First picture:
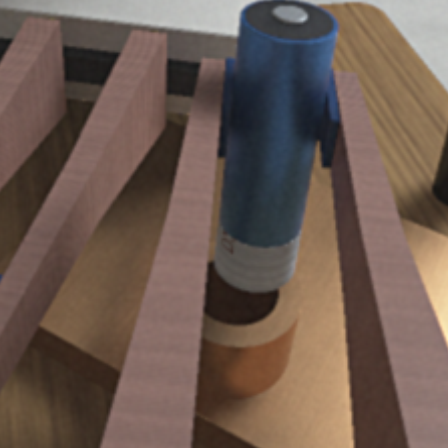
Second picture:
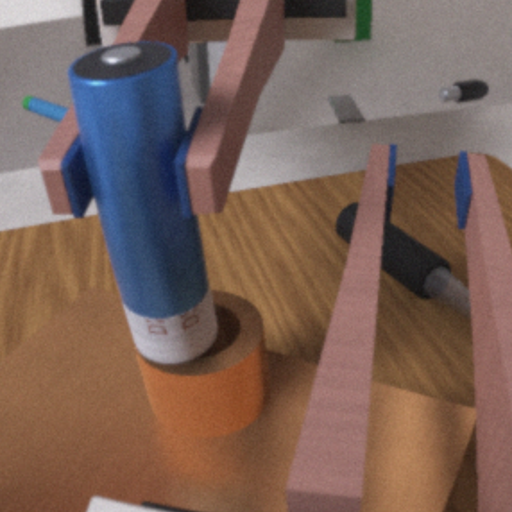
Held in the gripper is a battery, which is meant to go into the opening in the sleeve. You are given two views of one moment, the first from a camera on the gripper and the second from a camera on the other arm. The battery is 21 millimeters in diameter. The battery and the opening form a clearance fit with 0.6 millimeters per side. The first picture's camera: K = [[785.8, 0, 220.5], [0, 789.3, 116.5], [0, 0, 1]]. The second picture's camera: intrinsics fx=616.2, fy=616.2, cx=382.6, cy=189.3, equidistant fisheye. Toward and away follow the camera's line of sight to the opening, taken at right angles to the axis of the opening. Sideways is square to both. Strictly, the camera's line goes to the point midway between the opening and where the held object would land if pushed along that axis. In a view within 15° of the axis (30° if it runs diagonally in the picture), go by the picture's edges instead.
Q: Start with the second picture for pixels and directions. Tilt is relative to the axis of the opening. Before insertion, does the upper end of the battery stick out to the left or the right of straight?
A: left
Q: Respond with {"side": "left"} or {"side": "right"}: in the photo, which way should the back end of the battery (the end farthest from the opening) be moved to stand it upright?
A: {"side": "right"}
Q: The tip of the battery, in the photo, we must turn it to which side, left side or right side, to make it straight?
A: left
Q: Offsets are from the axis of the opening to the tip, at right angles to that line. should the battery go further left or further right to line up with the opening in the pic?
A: further right
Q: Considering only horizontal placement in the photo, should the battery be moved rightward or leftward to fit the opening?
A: It should be moved rightward.
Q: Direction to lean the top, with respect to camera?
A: Away from the camera.
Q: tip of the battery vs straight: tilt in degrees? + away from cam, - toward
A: +5°
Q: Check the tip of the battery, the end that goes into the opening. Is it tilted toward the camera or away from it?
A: Away from it
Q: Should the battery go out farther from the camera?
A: Yes
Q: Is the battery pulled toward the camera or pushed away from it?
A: pulled
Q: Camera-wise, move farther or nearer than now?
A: Farther
